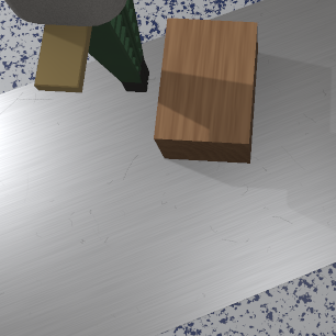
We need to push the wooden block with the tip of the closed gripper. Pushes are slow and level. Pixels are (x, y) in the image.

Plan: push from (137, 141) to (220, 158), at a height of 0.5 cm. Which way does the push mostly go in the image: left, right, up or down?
right

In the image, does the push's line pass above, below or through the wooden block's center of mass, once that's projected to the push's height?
Below it

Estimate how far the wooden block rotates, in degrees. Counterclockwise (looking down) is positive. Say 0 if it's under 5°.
43
